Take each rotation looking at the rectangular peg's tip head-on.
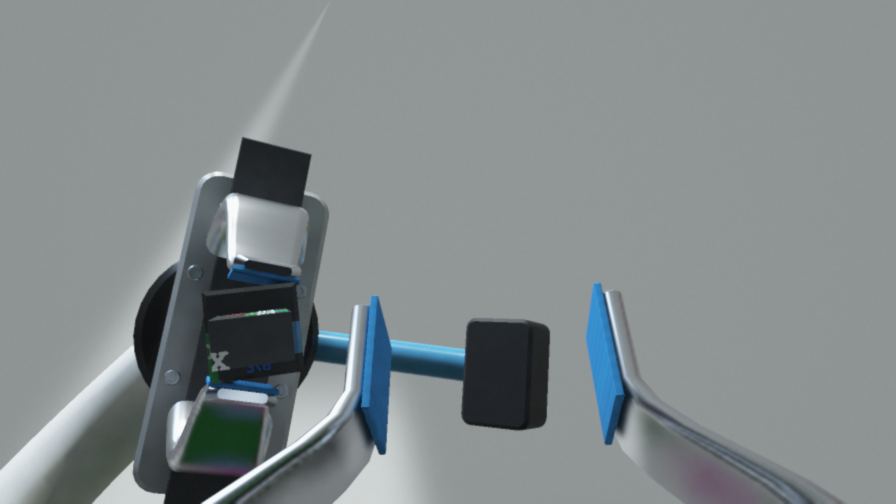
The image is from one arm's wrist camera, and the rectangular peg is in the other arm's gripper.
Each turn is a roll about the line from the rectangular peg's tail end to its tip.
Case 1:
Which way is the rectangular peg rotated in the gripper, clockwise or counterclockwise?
counterclockwise

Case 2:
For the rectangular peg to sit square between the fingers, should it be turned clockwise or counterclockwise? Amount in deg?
clockwise, 16 deg
